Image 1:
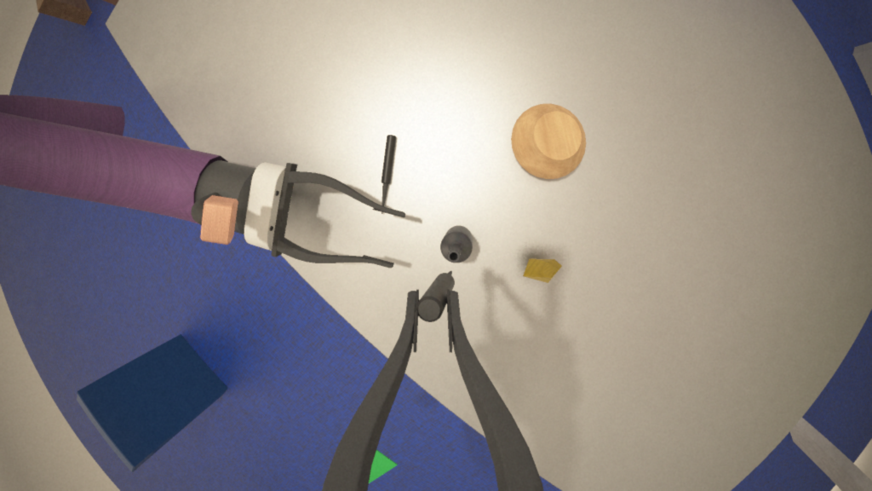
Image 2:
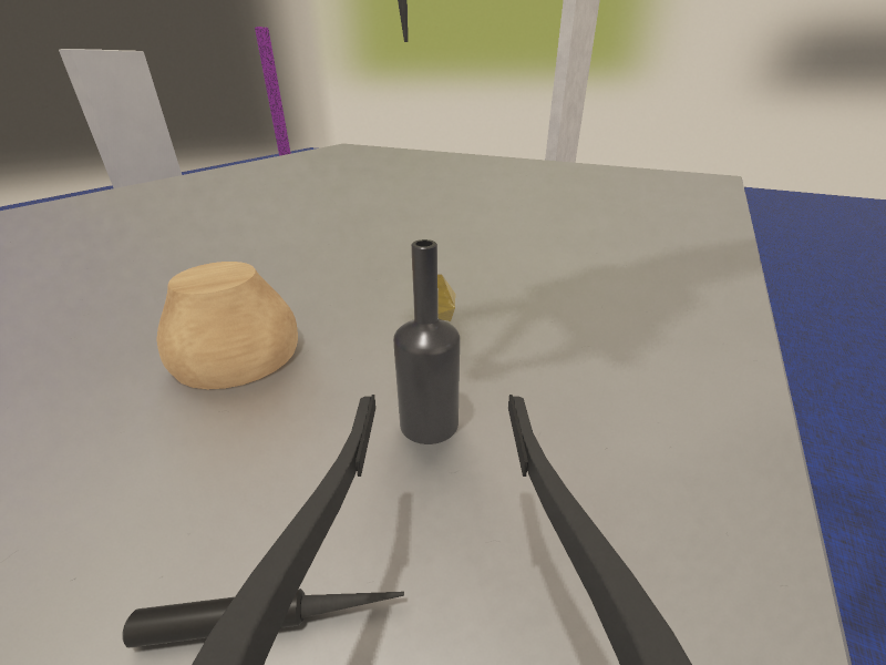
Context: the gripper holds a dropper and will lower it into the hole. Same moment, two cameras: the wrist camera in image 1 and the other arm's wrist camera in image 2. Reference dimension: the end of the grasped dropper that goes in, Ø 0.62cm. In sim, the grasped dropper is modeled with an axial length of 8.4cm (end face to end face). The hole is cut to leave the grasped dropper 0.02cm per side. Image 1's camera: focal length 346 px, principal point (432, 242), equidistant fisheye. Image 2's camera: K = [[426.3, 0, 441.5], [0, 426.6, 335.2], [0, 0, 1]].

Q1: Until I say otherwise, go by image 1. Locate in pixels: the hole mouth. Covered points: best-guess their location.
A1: (453, 256)
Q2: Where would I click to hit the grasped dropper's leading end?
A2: (451, 271)
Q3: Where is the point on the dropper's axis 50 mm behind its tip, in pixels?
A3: (440, 289)
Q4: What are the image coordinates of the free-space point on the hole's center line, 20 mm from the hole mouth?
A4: (452, 261)
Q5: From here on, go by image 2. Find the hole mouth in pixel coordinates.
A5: (424, 243)
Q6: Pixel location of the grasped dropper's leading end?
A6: (406, 41)
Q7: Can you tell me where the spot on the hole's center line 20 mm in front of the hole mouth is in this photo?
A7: (422, 190)
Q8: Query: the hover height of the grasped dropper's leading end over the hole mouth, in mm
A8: 64.5 mm
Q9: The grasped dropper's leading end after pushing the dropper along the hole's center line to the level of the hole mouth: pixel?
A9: (414, 242)
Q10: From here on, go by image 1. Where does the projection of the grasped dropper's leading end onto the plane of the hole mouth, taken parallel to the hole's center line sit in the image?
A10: (456, 252)
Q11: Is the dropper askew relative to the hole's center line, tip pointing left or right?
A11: Right
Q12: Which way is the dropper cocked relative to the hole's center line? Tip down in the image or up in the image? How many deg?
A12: Down, 4°
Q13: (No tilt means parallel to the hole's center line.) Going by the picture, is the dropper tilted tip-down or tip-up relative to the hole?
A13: tip-down
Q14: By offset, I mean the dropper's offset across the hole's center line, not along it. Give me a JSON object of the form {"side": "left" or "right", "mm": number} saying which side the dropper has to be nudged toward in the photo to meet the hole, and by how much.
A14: {"side": "left", "mm": 2.2}
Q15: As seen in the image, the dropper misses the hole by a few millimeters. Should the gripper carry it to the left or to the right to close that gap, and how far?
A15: To the left, 2.2 mm
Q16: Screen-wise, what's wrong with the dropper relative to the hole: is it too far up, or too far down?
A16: It's too far up on the screen.
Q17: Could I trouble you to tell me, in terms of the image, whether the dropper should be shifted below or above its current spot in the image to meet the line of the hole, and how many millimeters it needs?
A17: Below, 3.5 mm
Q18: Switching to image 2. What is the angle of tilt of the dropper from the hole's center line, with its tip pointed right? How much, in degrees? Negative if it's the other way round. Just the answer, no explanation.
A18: 3
